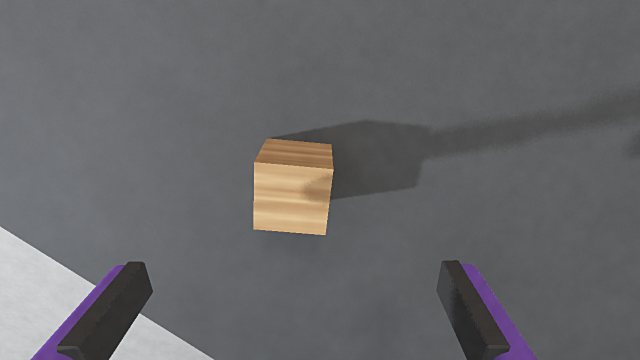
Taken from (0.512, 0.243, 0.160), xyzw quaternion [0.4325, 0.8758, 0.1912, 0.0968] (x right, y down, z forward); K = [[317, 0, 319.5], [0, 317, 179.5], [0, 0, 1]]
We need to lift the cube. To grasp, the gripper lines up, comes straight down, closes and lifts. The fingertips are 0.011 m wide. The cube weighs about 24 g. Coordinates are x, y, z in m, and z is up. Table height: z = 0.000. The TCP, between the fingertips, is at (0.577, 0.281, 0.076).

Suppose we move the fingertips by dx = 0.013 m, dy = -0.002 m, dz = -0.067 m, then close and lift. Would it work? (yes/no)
yes

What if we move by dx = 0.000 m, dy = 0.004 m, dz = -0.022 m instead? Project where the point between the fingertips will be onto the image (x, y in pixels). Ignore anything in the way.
(306, 244)

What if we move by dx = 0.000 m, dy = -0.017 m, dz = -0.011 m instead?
(257, 231)

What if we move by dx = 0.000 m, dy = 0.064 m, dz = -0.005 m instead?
(423, 342)
